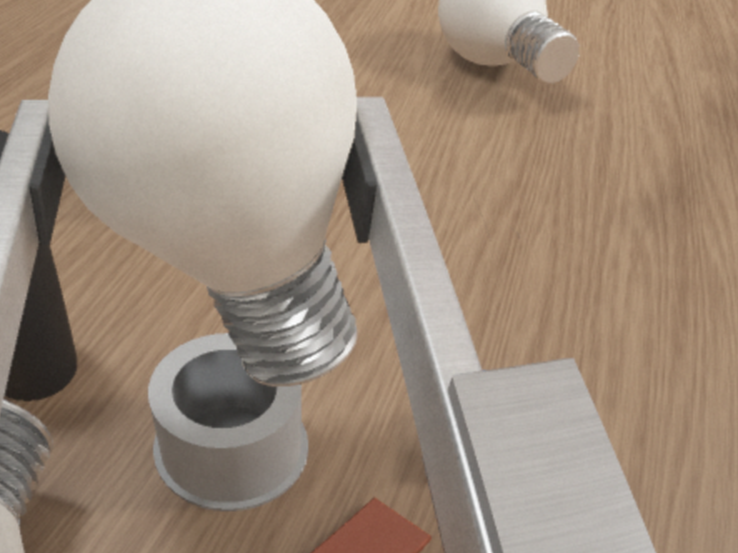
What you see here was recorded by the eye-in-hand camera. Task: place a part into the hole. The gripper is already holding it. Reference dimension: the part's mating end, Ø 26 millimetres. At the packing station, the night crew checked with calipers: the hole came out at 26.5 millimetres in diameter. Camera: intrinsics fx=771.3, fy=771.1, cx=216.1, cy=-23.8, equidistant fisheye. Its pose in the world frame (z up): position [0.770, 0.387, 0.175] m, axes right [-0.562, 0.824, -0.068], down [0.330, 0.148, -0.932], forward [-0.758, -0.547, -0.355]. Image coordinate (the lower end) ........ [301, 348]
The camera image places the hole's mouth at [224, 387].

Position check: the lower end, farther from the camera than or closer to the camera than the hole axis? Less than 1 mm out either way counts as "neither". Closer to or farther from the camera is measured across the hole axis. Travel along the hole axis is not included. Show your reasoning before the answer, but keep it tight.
Lower end at [301, 348], hole at [224, 387]
Gap along the axis ≈ 31.0 mm
Pushed straight in, it lands at [301, 430]
Its miss has a component of 47.9 px closer to the camera
Scale that way ≈ 3.12 px/mm
Offset = 47.9 / 3.12 = 15.4 mm
=> closer

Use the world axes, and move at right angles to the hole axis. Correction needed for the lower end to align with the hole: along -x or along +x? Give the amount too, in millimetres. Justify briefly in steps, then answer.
Move right ≈ -18.0 mm, along [-0.56, 0.83, 0.00]
Move farther from the camera ≈ 15.4 mm, along [-0.83, -0.56, 0.00]
x: -18.0 × -0.56 + 15.4 × -0.83 = -2.7 mm
=> -x, 2.7 mm

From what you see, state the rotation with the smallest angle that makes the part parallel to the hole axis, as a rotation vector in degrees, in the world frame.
[-20, 0, 0]

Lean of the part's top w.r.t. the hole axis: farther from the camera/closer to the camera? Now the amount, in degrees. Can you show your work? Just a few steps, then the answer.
If it were straight, the part would be seen about 41° from end-on
It's seen about 53° from end-on
Its top leans 53 - 41 = 12° farther from the camera, so its lower end points closer to the camera
=> farther, 12°

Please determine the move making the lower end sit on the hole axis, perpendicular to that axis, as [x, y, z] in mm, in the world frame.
[-2.6, -23.5, 0.0]

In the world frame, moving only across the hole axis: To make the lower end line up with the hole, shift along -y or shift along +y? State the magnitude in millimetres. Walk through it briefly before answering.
Move right ≈ -18.0 mm, along [-0.56, 0.83, 0.00]
Move farther from the camera ≈ 15.4 mm, along [-0.83, -0.56, 0.00]
y: -18.0 × 0.83 + 15.4 × -0.56 = -23.6 mm
=> -y, 23.6 mm

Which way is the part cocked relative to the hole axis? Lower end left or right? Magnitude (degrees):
right, 16°

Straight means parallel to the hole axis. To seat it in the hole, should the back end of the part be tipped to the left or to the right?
right

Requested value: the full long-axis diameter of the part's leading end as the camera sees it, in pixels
112 px

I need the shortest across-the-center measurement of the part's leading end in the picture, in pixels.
64 px

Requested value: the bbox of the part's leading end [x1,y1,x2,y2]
[248, 314, 355, 386]

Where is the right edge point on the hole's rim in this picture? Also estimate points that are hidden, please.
[277, 384]

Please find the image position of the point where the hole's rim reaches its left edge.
[171, 388]

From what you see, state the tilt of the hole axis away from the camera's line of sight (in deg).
39°

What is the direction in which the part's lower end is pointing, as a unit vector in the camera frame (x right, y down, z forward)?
[0.35, 0.93, 0.15]

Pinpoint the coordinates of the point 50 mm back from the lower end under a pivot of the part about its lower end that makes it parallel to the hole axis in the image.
[299, 158]

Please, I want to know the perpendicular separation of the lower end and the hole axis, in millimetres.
23.7 mm
